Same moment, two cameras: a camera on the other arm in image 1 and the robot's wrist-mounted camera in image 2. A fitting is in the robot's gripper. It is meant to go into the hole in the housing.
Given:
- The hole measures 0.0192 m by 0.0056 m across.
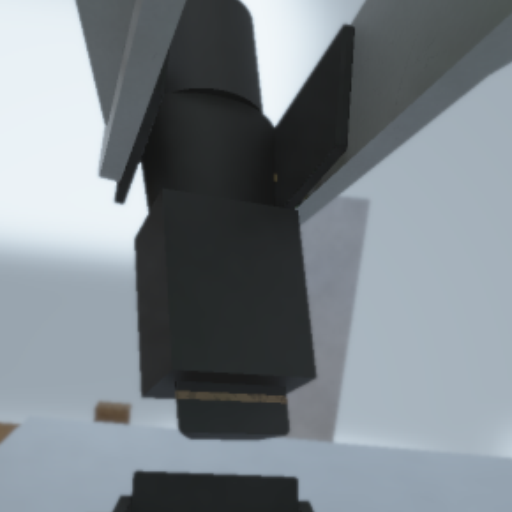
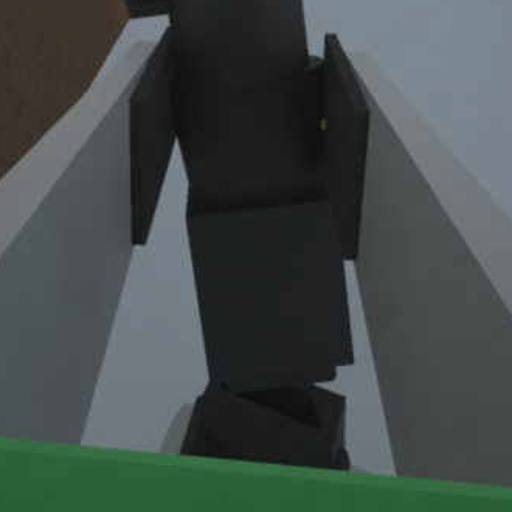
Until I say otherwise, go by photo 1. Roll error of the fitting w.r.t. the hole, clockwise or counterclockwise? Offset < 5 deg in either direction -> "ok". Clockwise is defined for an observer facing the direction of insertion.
Counterclockwise

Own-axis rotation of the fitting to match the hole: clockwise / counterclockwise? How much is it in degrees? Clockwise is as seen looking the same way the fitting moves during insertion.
Clockwise, 26 deg

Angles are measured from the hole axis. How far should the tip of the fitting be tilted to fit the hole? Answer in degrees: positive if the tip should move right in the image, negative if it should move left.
-6°

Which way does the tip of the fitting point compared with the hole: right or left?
Right

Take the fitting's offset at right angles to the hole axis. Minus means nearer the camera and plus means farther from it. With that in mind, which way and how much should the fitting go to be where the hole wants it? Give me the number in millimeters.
+1.1 mm

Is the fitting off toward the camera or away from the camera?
toward the camera

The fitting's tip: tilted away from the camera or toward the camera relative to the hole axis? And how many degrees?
0 deg
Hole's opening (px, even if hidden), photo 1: (215,477)
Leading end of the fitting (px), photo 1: (229,436)
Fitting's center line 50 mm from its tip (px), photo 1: (208,152)
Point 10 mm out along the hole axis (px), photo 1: (217,414)
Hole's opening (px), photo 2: (273,394)
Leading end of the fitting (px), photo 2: (281,374)
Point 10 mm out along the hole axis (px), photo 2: (272,347)
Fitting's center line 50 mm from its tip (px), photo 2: (247,103)
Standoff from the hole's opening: 6.2 mm
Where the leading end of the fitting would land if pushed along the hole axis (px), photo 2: (282,404)
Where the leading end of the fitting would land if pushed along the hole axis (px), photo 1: (228,477)
